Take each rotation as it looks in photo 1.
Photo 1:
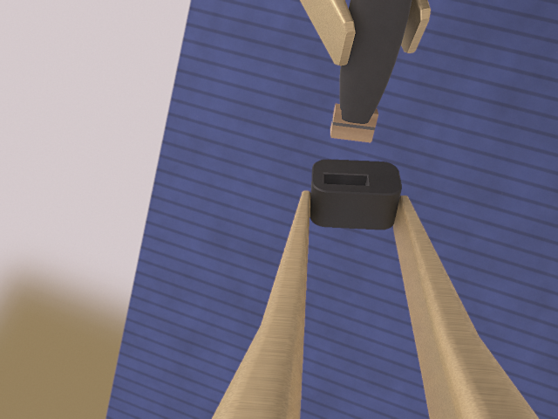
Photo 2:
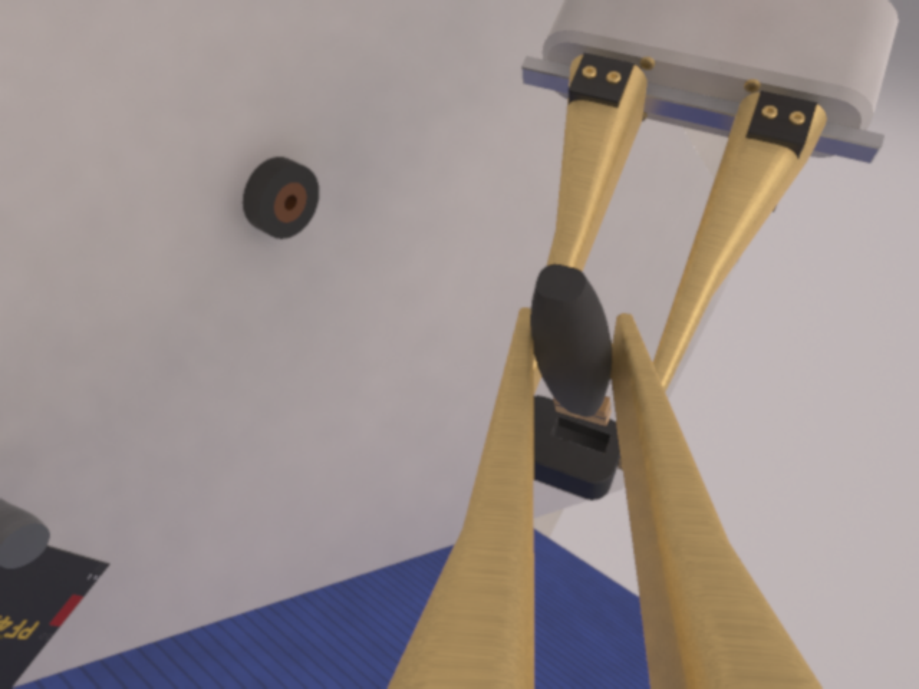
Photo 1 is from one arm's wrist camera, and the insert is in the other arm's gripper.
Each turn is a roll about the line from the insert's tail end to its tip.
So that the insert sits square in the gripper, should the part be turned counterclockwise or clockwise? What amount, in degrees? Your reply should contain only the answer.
counterclockwise, 18°
